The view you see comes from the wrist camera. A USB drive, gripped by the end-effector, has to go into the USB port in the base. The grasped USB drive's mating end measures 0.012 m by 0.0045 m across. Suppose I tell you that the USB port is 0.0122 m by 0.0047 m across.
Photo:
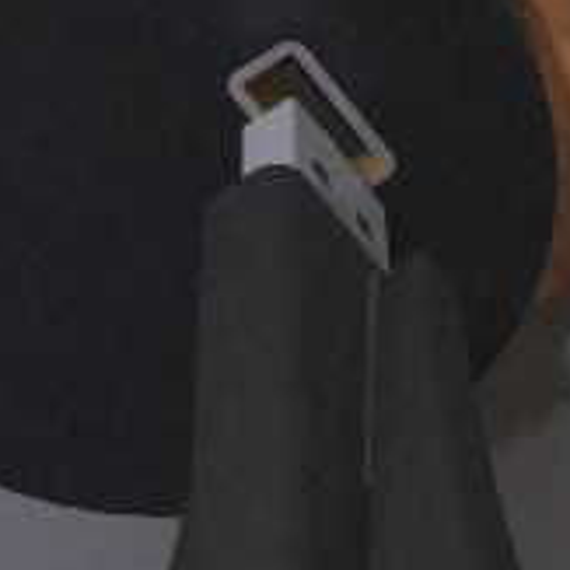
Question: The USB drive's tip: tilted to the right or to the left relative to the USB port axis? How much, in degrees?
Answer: 0°

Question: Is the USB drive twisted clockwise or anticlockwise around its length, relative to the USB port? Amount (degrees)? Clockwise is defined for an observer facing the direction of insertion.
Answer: 0°

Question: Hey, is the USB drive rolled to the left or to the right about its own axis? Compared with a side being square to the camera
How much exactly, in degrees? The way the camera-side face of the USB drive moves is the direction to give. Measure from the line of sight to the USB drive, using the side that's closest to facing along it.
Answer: 33° left
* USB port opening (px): (312, 124)
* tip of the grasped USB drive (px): (314, 167)
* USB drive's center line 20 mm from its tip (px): (322, 353)
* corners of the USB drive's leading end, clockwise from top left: (241, 125), (292, 94), (385, 208), (335, 239)
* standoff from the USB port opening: 5.5 mm
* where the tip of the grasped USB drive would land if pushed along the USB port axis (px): (312, 125)
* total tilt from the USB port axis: 0°
